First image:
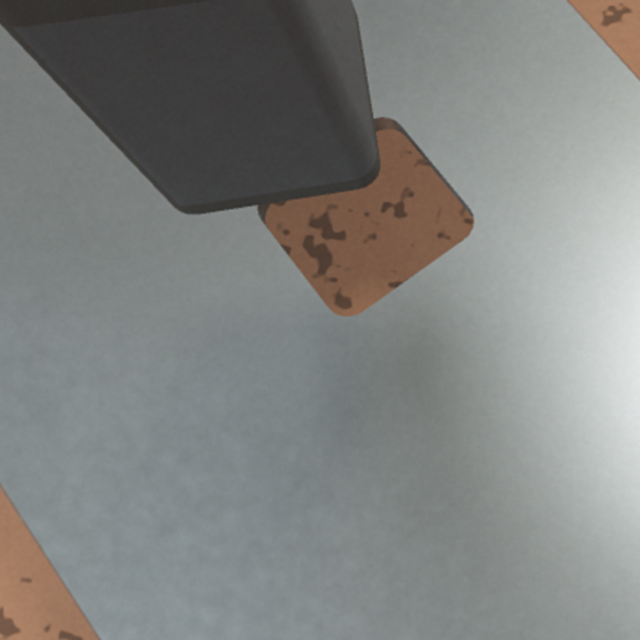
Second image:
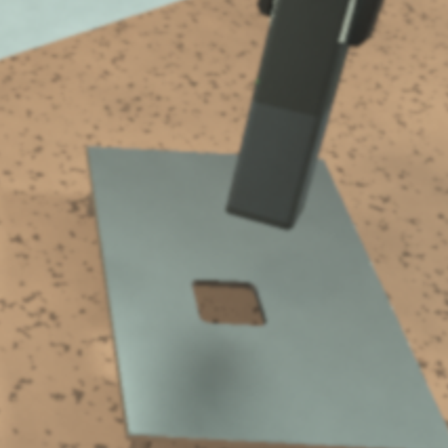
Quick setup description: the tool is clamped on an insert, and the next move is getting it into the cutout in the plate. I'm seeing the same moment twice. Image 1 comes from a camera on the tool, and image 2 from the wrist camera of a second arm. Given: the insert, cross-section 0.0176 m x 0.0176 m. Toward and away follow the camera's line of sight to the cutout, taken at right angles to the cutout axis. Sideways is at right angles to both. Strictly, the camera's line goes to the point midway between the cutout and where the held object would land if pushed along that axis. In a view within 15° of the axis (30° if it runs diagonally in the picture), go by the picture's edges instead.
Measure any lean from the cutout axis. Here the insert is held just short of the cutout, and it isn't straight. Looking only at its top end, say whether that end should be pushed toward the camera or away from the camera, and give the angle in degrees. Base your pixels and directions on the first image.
Away from the camera, 7.9°
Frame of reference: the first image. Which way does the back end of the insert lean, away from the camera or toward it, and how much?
Toward the camera, 7.9 degrees.
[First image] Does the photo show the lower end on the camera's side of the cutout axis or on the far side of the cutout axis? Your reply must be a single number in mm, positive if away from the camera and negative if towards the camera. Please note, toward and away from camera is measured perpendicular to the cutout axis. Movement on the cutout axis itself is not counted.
-4
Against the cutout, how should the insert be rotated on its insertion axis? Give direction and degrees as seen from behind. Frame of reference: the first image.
Anticlockwise 27.6°
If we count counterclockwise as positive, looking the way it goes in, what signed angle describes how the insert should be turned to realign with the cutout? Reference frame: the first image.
27.6°
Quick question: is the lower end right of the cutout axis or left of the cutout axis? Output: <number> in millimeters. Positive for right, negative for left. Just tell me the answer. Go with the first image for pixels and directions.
-3
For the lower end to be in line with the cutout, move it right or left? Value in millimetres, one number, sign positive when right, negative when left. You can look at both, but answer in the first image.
3
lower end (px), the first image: x=264, y=104
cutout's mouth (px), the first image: x=365, y=214
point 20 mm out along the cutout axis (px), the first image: x=310, y=116
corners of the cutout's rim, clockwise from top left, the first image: x=247, y=203, x=387, y=108, x=484, y=225, x=342, y=326
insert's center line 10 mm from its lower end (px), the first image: x=229, y=46
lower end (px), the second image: x=264, y=208
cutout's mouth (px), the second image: x=228, y=302
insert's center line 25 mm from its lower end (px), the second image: x=287, y=120
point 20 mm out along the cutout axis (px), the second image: x=245, y=246
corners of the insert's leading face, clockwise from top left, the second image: x=240, y=187, x=305, y=204, x=291, y=231, x=223, y=212
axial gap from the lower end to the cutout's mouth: 30 mm
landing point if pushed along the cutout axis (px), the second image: x=238, y=294
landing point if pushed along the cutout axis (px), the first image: x=358, y=255
